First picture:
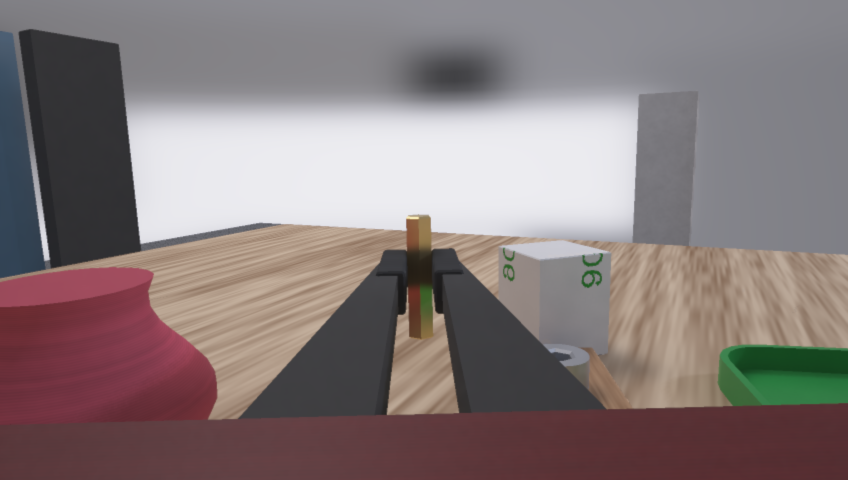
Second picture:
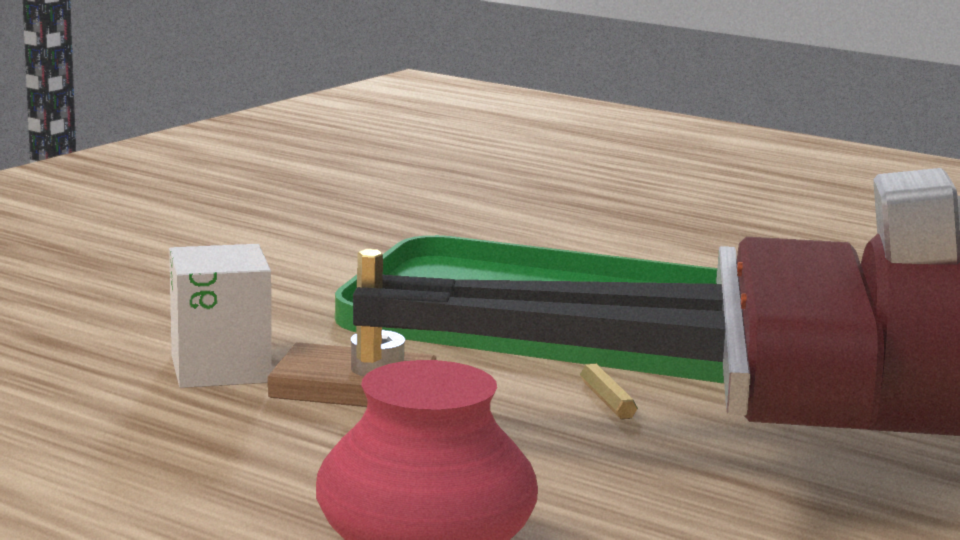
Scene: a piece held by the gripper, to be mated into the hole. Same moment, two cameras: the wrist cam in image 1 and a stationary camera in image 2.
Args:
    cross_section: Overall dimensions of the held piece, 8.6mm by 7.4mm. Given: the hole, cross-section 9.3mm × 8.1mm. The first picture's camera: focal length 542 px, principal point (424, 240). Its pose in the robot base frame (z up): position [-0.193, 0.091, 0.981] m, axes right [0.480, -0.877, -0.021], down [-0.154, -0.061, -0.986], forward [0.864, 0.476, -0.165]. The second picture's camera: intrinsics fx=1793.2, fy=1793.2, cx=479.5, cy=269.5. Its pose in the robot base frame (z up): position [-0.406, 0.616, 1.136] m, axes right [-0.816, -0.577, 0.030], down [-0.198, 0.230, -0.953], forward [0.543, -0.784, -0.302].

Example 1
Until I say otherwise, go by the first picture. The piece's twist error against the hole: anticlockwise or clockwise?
The twist error is anticlockwise.

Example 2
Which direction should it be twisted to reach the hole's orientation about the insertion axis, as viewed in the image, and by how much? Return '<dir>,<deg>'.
clockwise,4

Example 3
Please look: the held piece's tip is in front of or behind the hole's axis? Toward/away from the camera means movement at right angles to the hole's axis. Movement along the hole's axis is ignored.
in front

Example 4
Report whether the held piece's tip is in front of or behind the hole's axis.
in front
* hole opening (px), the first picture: (558, 354)
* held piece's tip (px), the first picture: (421, 335)
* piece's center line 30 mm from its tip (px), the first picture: (419, 240)
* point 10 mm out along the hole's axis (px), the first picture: (558, 324)
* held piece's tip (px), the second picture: (368, 359)
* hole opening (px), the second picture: (377, 339)
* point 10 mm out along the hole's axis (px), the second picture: (378, 313)
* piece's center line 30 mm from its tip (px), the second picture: (369, 274)
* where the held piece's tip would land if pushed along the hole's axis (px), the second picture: (368, 383)
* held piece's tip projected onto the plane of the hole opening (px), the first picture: (421, 362)

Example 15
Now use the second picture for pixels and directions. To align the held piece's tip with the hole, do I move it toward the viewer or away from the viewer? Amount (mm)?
away, 44.0 mm

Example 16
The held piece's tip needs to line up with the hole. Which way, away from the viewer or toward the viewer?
away
